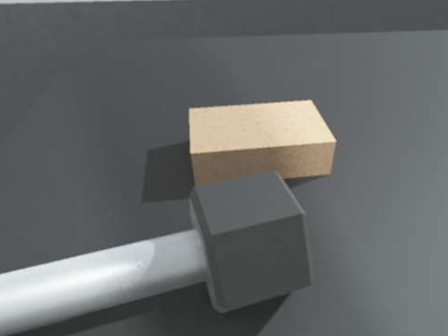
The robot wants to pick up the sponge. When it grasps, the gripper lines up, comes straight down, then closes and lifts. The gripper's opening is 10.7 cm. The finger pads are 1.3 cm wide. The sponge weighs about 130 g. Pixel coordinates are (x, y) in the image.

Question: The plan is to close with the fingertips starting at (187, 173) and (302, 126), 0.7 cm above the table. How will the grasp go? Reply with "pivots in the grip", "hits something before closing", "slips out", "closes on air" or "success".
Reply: hits something before closing
